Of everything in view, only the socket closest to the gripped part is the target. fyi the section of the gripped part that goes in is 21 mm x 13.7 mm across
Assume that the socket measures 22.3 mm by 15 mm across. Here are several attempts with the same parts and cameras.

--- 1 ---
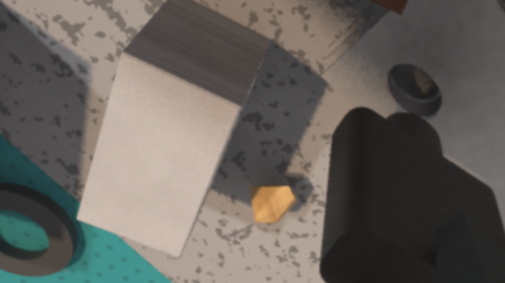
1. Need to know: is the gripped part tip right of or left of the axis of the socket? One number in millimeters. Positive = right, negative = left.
-0.7
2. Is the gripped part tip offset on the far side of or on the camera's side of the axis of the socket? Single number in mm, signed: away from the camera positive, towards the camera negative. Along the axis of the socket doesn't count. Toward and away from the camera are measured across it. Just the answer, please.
6.0
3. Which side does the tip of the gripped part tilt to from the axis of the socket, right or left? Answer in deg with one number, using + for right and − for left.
-3
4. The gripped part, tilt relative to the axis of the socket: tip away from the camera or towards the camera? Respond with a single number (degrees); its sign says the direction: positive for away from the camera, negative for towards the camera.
2
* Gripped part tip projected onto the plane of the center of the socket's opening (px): (412, 108)

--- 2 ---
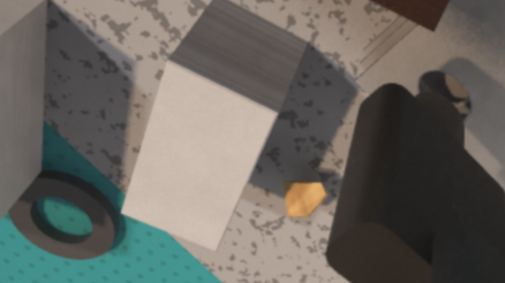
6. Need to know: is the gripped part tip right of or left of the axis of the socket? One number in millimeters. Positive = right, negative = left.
-2.0
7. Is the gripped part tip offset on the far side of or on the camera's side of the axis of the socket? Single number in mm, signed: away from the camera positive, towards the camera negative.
-5.6
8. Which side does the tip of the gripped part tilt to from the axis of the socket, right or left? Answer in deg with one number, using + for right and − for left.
0
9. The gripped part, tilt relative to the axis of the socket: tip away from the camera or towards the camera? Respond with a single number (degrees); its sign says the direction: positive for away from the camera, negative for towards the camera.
0
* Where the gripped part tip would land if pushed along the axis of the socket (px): (439, 82)

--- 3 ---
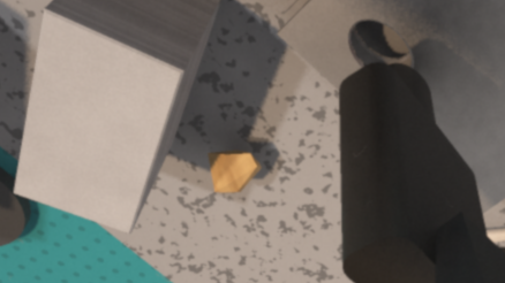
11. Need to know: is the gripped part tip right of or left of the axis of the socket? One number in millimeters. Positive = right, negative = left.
8.0
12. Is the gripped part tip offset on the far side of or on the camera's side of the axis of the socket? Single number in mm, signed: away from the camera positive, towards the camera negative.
7.1
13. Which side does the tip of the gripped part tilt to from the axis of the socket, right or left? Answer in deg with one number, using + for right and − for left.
-5
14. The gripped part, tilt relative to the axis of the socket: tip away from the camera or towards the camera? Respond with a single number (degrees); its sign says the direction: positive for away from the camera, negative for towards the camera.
-5
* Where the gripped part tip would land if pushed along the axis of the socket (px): (405, 74)

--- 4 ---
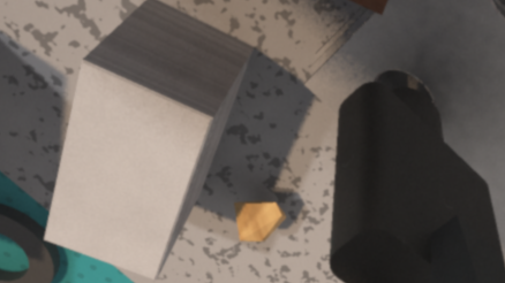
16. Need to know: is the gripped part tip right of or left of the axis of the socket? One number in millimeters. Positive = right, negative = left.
3.0
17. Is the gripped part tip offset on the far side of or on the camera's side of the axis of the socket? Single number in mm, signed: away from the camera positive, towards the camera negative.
2.9
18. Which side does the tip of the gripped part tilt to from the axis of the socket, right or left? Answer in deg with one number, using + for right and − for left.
-4
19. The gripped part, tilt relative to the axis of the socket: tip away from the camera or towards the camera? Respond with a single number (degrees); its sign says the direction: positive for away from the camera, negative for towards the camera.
-4
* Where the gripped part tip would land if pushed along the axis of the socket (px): (414, 109)
